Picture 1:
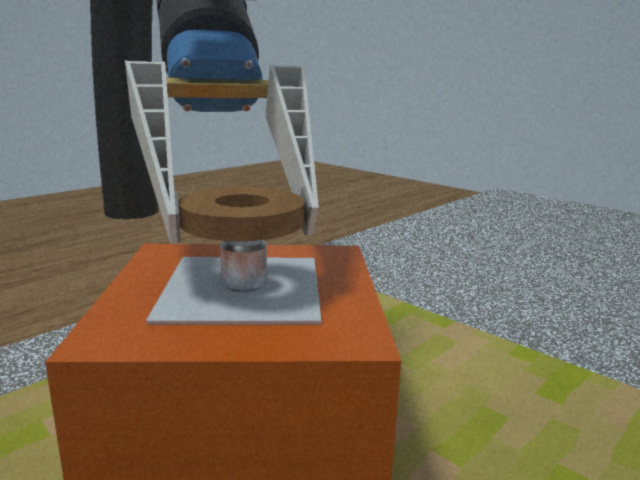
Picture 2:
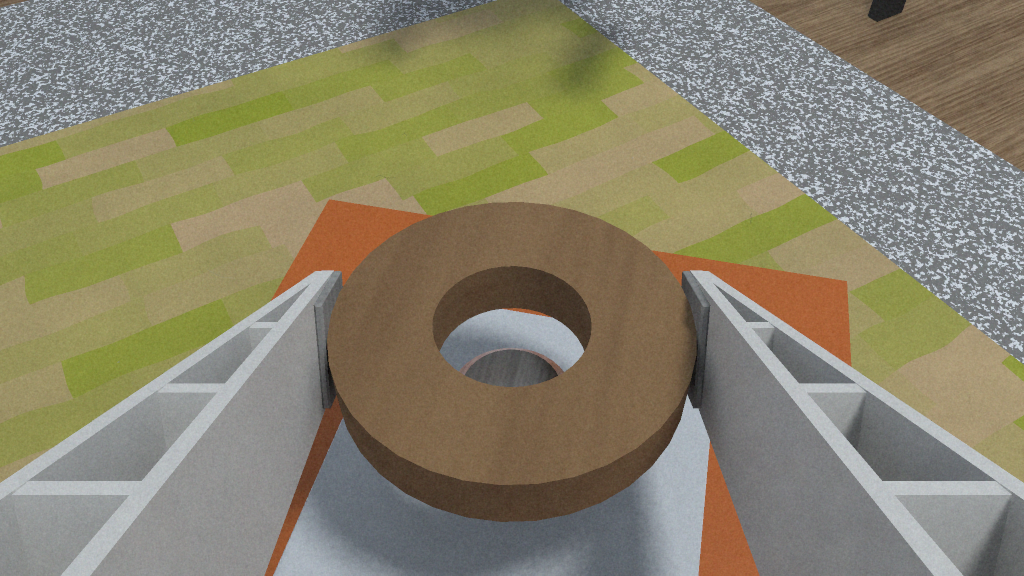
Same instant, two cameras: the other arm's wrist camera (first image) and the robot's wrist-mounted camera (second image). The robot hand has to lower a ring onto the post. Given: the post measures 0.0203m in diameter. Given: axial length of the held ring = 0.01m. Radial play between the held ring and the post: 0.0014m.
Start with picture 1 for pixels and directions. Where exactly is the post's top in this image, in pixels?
(243, 240)
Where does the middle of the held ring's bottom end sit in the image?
(242, 222)
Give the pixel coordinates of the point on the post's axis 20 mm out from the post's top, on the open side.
(242, 195)
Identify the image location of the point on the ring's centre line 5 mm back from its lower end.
(242, 211)
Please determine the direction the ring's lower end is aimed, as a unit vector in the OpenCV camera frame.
[-0.03, 0.95, 0.31]
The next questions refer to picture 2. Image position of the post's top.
(511, 388)
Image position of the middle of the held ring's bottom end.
(512, 364)
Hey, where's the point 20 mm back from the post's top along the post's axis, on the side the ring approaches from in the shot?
(511, 305)
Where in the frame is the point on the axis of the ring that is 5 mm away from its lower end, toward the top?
(512, 343)
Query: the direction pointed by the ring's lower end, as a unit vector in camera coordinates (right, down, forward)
[0.00, 0.68, 0.73]
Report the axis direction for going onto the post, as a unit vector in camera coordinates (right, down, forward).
[0.00, 0.68, 0.73]
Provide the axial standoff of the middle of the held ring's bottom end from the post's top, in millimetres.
8.0 mm
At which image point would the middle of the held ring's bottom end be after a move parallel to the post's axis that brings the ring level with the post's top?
(512, 394)
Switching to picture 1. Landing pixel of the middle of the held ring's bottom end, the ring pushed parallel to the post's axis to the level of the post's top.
(243, 239)
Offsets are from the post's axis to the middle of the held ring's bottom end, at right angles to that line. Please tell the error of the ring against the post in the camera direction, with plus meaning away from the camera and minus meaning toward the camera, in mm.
+1.2 mm
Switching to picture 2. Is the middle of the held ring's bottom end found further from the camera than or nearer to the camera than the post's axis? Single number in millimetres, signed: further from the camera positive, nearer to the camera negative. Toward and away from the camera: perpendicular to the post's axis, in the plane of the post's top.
-1.2
